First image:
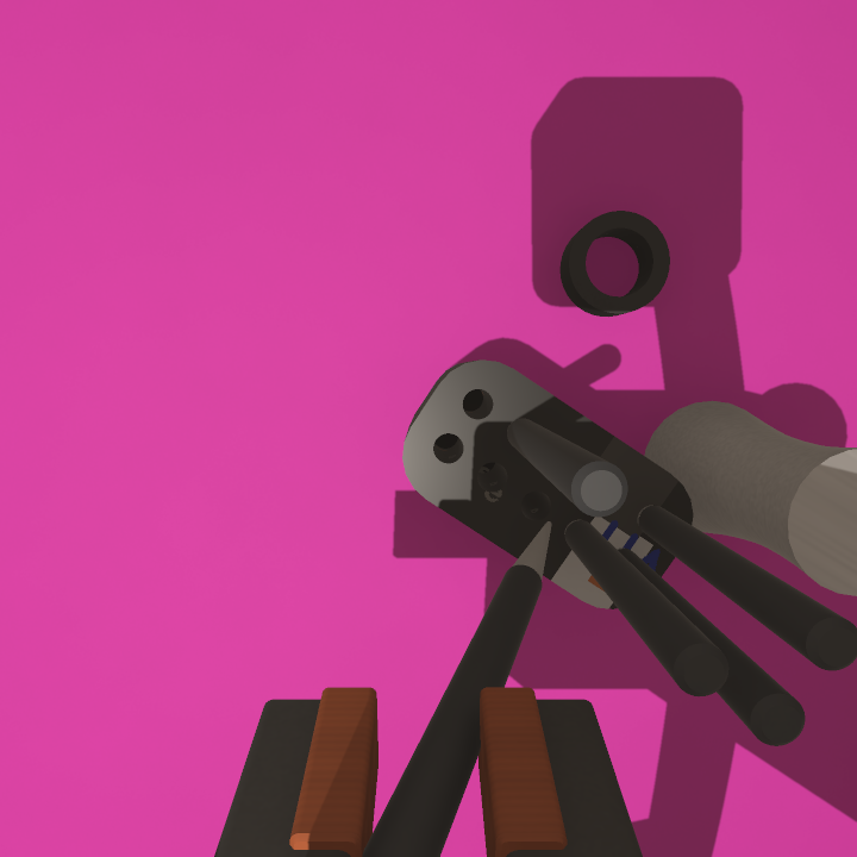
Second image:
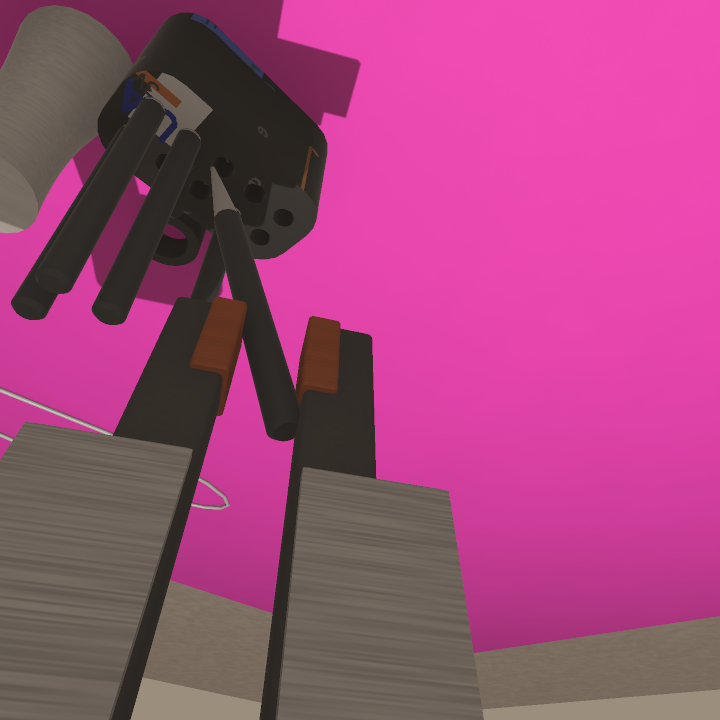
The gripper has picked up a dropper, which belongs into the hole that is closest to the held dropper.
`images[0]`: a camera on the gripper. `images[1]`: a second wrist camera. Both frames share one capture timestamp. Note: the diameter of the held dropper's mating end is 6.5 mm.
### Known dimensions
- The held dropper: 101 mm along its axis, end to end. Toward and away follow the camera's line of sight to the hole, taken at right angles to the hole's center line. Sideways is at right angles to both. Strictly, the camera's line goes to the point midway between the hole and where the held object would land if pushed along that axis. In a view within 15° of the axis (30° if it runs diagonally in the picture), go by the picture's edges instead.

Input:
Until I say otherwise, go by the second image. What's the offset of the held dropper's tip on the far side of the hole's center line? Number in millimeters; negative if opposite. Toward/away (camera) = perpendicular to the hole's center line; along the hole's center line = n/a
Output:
-2.3
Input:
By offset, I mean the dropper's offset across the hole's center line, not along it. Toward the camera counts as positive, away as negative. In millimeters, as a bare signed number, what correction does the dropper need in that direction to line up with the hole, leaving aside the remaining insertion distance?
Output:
-2.3
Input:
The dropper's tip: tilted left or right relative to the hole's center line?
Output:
Left
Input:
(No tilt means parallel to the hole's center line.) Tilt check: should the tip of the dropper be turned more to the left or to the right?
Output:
right
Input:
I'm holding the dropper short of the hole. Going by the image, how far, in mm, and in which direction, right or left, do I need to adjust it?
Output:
2.7 mm, right
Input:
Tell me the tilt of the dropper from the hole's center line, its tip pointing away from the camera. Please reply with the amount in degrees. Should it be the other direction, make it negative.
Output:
14
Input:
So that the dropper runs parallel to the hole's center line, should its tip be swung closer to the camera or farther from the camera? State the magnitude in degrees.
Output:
14 deg closer
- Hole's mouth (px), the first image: [536, 505]
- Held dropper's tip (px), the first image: [548, 524]
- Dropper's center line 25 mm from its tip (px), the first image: [527, 571]
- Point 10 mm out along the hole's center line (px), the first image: [543, 515]
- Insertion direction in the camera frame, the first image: [0.00, -0.09, 1.00]
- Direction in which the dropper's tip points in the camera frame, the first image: [0.32, -0.24, 0.92]
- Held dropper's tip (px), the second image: [212, 168]
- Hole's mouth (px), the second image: [223, 167]
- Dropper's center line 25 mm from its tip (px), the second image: [225, 212]
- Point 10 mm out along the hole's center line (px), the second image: [216, 186]
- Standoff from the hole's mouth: 5.8 mm
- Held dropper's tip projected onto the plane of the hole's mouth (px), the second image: [216, 157]
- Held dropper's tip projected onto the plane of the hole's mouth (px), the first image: [544, 518]
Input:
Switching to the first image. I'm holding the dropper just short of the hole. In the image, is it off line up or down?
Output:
down
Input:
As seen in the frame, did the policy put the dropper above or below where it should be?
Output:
Below
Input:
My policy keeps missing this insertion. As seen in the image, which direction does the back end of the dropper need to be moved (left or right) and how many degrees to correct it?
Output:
Right, 19 degrees
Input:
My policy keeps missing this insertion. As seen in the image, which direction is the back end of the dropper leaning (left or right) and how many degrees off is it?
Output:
Left, 19 degrees
